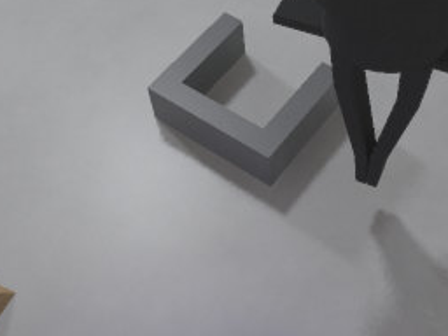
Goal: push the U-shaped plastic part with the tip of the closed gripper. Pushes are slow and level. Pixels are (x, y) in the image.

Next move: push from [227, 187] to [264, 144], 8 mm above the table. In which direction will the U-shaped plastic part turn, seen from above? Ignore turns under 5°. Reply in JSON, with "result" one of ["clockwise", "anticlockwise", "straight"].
{"result": "anticlockwise"}
